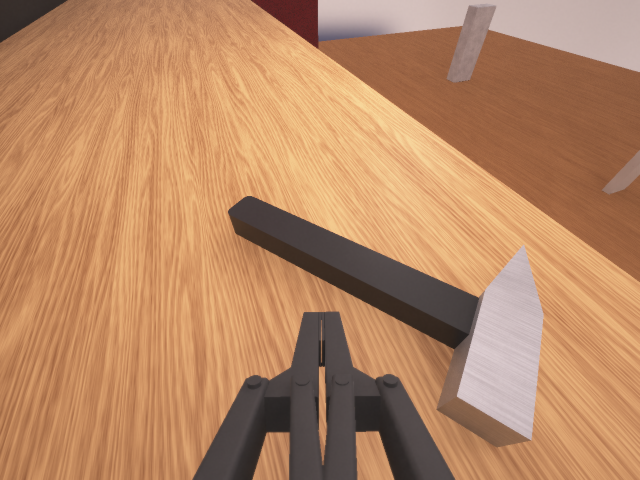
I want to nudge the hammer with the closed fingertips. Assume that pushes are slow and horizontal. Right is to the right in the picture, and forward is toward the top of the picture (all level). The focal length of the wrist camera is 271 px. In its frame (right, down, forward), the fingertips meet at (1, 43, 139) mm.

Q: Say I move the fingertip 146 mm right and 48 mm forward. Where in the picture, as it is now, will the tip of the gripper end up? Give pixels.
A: (554, 249)

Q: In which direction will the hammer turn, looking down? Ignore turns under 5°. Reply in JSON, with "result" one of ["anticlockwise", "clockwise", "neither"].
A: {"result": "clockwise"}
